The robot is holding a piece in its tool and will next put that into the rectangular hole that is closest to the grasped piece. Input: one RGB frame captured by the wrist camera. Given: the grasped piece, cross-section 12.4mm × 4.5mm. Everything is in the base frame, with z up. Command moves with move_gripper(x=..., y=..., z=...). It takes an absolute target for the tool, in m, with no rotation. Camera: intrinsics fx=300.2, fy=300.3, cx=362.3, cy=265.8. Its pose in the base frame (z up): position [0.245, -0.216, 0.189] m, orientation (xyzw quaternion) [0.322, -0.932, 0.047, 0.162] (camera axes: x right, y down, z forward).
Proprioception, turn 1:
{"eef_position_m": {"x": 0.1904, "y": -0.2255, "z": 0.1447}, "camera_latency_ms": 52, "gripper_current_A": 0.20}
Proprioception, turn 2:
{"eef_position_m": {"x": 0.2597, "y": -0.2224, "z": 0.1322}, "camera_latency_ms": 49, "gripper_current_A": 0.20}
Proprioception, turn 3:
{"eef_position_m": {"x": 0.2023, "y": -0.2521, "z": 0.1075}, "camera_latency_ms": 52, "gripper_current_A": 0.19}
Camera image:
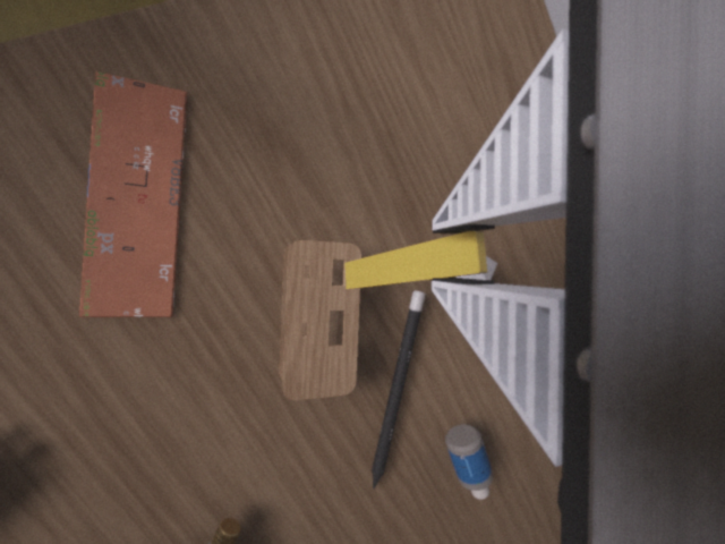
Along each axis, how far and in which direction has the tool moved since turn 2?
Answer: {"x": -0.0574, "y": -0.0297, "z": -0.0247}
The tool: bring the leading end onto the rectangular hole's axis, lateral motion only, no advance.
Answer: move_gripper(x=0.2012, y=-0.2536, z=0.1075)
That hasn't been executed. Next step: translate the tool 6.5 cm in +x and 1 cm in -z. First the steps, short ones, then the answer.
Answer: Now at {"x": 0.2023, "y": -0.2521, "z": 0.1075}
Move by {"x": 0.0650, "y": 0.0000, "z": -0.0100}
x: 0.2023 + 0.0650 = 0.2673
y: -0.2521 + 0.0000 = -0.2521
z: 0.1075 - 0.0100 = 0.0975
=> move_gripper(x=0.2673, y=-0.2521, z=0.0975)
